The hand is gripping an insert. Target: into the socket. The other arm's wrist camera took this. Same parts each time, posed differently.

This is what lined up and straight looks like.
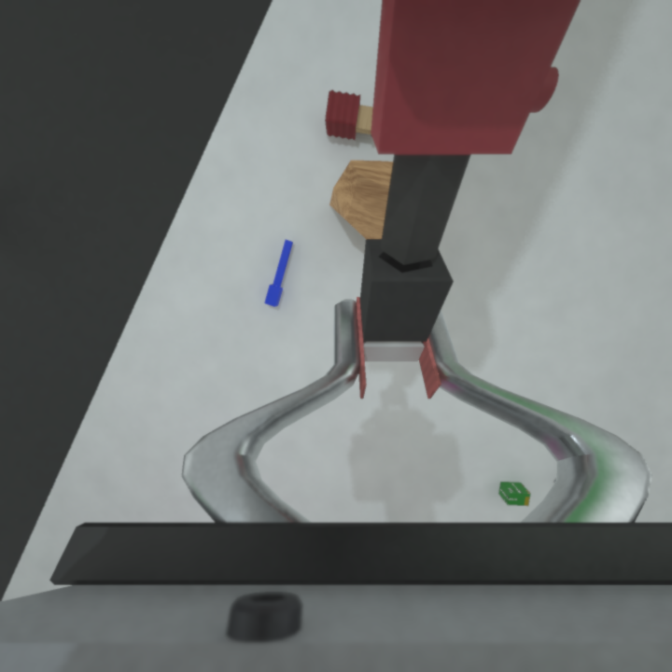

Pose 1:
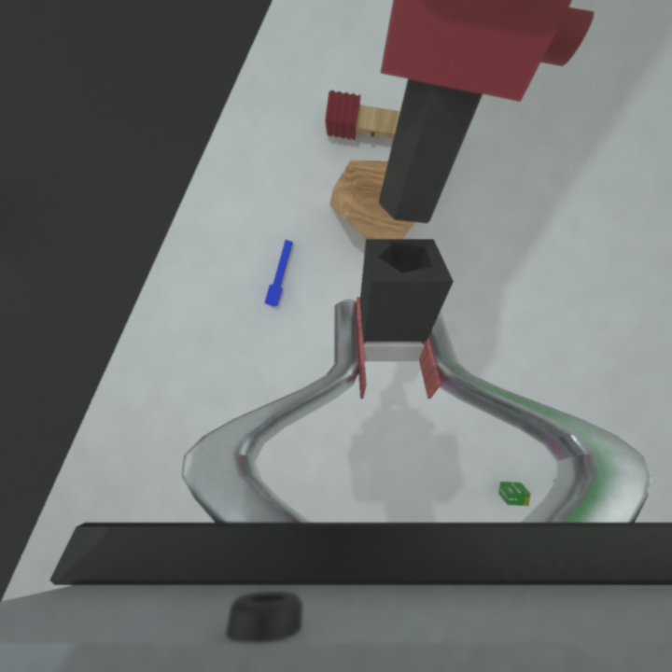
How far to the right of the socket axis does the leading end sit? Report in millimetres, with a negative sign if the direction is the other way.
-1.7

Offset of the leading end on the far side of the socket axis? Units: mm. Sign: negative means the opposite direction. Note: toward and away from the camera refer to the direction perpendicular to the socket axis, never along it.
+3.0

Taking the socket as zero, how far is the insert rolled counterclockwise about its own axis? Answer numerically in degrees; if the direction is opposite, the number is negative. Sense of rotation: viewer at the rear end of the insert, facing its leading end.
-16.0
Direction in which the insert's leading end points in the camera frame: [-0.12, 0.63, 0.77]
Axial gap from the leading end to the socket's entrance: 6.3 mm

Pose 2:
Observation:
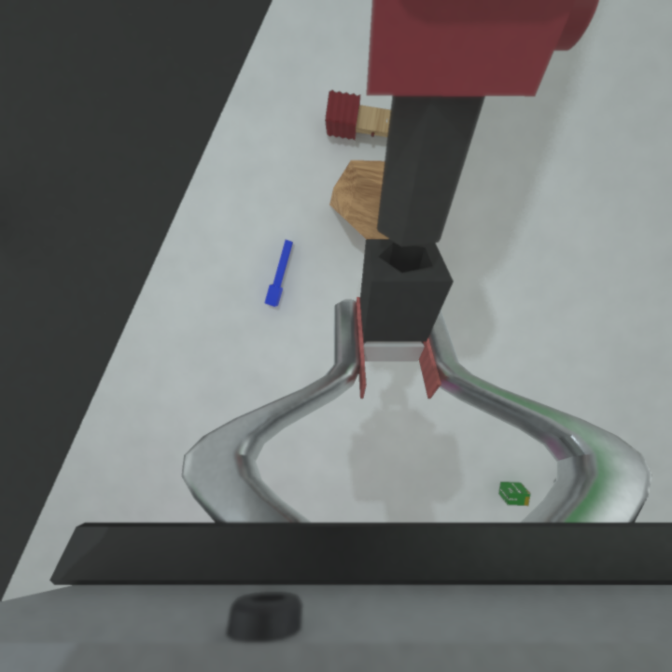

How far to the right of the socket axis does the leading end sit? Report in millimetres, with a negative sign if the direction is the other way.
-0.4

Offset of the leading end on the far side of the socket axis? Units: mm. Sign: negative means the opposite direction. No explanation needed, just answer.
-3.6

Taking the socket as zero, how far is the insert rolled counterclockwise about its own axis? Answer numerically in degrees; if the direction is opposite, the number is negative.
-5.6
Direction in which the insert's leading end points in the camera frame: [0.00, 0.68, 0.73]
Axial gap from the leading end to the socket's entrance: 6.1 mm

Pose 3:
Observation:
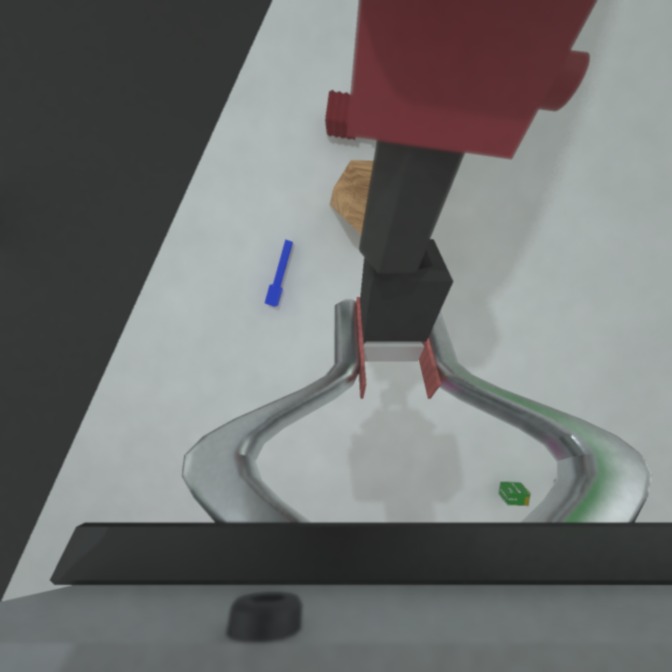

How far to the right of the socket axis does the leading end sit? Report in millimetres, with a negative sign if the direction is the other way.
-2.5

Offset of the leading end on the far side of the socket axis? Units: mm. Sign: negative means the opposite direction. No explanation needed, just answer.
-6.5

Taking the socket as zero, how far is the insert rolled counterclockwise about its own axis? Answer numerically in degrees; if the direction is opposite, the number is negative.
-9.5
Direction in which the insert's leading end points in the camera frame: [-0.07, 0.61, 0.79]
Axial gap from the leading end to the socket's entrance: 3.5 mm

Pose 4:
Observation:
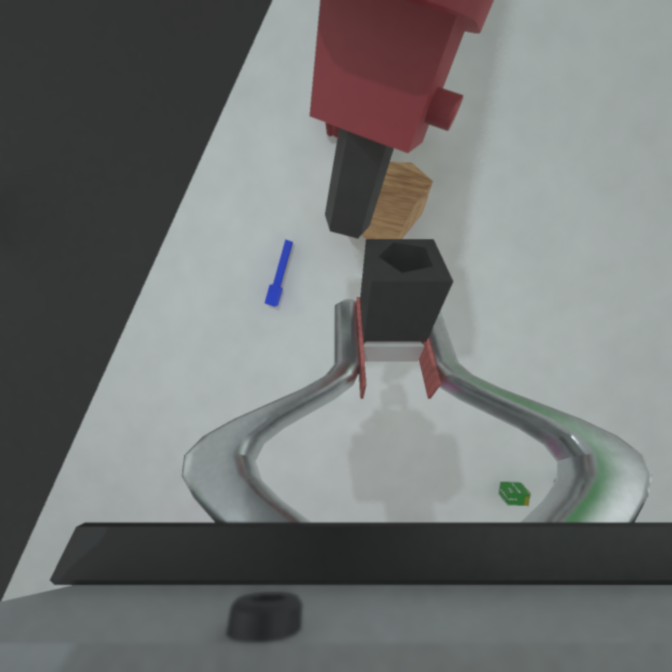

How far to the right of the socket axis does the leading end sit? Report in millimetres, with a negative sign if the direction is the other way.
-11.5

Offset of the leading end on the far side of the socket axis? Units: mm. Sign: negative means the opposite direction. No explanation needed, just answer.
+6.9

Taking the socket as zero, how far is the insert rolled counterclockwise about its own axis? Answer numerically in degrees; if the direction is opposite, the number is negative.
-25.4
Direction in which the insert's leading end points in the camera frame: [-0.20, 0.62, 0.76]
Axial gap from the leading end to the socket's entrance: 1.0 mm

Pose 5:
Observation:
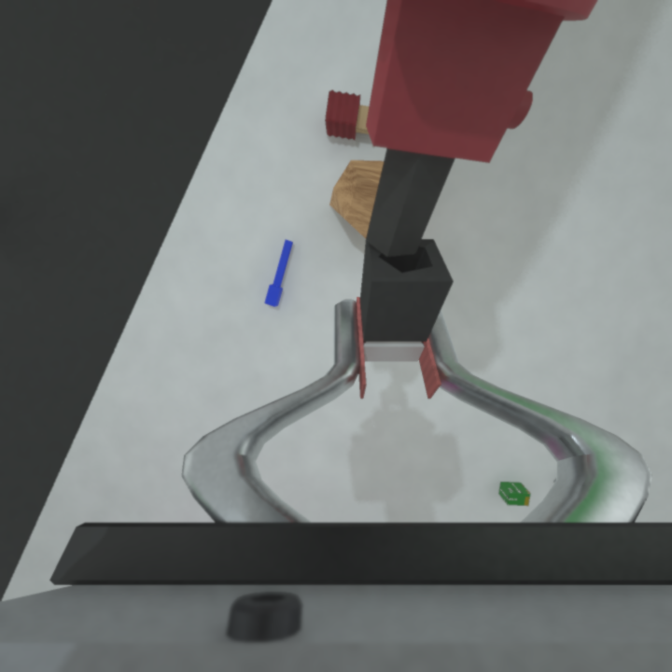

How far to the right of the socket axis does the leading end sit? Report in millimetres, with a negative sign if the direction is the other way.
-3.0

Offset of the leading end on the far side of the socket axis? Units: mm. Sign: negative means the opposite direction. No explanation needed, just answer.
+2.4

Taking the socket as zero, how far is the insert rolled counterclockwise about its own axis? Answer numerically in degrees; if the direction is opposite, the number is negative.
+1.1
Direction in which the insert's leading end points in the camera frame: [-0.12, 0.62, 0.77]
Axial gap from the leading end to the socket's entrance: 0.6 mm
